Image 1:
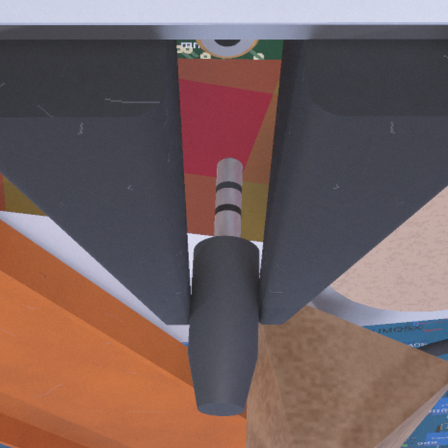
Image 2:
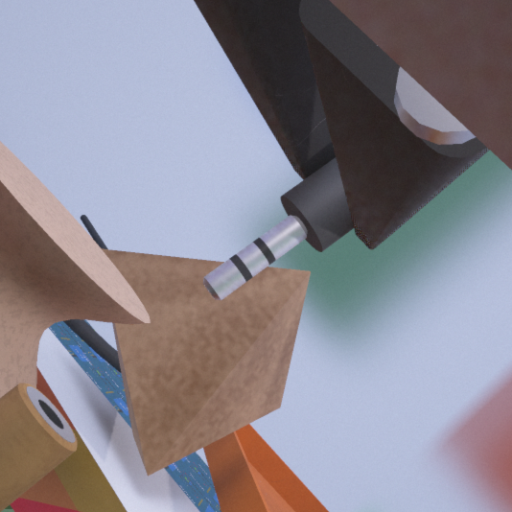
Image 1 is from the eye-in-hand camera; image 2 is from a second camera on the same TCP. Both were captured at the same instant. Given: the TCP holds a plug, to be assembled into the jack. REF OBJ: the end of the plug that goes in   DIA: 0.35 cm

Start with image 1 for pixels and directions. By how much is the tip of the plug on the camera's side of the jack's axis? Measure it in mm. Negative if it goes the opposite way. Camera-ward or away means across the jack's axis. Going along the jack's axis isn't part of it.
-0.7

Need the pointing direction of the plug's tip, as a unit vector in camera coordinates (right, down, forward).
[0.04, -0.93, 0.36]

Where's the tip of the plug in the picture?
(230,163)

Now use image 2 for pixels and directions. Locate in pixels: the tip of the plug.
(209,291)

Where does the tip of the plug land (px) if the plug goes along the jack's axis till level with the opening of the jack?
(53,415)

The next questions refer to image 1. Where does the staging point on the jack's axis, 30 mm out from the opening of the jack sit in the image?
(230,210)

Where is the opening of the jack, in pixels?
(227,35)

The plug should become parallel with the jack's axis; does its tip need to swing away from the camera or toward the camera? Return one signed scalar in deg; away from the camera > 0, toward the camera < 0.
0

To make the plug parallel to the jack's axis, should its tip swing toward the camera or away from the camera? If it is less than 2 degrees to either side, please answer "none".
none

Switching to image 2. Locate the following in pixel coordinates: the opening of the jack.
(50,414)

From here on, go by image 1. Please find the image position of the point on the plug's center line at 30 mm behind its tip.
(222,368)

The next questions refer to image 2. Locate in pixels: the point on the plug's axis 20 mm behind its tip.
(338,196)

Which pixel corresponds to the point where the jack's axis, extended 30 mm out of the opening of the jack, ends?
(260,248)

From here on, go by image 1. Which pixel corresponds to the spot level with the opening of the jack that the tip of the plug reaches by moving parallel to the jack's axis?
(227,39)

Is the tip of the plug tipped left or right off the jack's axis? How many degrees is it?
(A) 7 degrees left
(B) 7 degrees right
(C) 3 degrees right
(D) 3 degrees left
C
